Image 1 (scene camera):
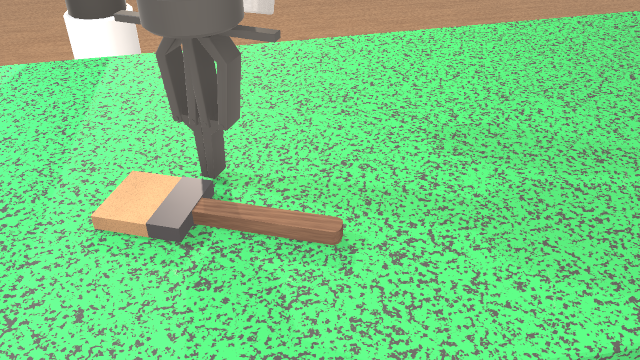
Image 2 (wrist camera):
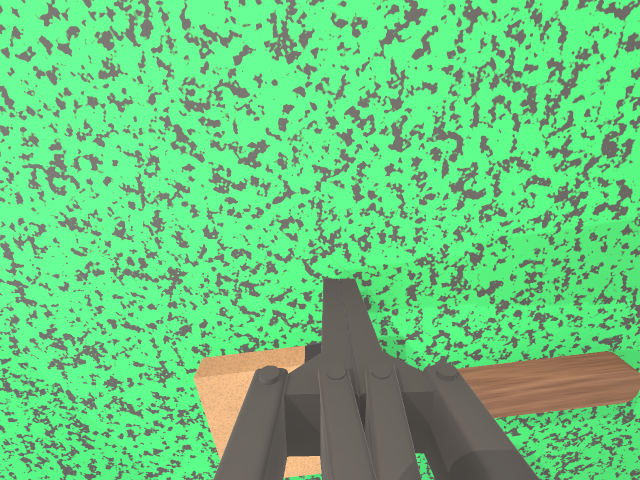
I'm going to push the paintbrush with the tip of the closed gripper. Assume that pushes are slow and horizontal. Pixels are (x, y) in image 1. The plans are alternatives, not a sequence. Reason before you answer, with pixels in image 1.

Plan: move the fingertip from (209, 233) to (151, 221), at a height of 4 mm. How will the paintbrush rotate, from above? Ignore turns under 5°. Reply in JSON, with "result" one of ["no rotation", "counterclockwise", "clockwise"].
Center of mass: (193, 209)
Looking along the push, its line passes 20 mm left of the center of mass.
Pushing on the left turns it clockwise.
Answer: {"result": "clockwise"}

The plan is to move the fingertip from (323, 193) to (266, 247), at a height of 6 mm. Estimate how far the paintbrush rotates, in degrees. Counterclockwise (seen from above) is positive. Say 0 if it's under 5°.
Center of mass: (193, 209)
Looking along the push, its line passes 74 mm left of the center of mass.
Pushing on the left turns it clockwise.
Answer: -25
